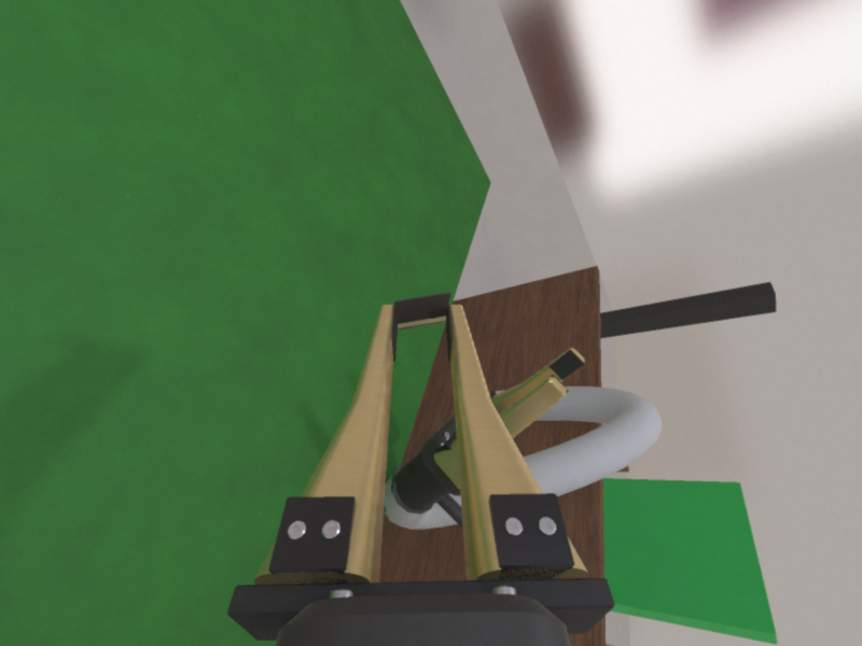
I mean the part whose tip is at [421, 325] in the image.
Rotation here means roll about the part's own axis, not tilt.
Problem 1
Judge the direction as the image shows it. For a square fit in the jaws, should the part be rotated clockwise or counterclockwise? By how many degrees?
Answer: clockwise, 9.8°
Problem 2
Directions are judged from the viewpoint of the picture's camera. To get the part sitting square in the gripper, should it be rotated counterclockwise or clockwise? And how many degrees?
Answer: clockwise, 9.8°
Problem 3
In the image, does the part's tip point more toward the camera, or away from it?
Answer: away
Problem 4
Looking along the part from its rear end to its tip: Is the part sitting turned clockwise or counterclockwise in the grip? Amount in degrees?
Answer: counterclockwise, 9.8°
